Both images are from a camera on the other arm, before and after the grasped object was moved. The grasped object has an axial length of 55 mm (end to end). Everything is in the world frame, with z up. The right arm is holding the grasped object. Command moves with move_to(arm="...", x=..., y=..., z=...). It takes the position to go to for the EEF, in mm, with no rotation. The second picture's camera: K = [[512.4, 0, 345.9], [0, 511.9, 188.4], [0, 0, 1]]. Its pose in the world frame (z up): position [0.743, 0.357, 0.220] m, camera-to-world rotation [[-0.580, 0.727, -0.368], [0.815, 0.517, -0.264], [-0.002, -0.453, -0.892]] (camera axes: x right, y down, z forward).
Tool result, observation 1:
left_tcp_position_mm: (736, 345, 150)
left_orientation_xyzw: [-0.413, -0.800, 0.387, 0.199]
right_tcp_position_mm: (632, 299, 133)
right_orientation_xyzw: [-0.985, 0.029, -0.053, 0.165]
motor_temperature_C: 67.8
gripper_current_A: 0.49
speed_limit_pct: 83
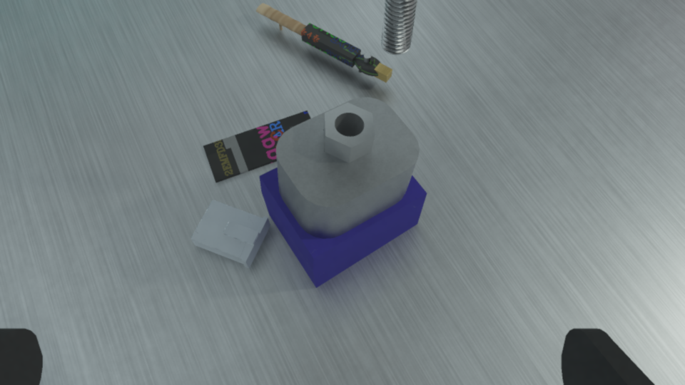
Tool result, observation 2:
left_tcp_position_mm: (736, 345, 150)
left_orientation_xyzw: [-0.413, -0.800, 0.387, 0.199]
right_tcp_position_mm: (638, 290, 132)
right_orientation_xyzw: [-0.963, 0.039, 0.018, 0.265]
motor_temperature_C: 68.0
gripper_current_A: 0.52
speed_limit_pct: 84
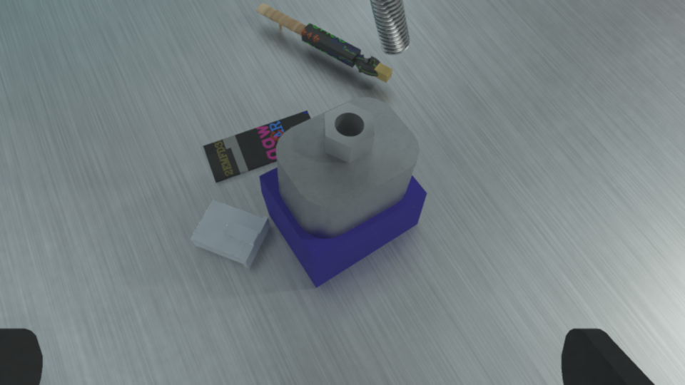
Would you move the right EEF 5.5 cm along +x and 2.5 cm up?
move_to(arm="right", x=693, y=290, z=157)
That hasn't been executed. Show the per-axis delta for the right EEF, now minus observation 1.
(6, -9, -1)
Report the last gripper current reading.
0.52 A
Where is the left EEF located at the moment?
(736, 345, 150)
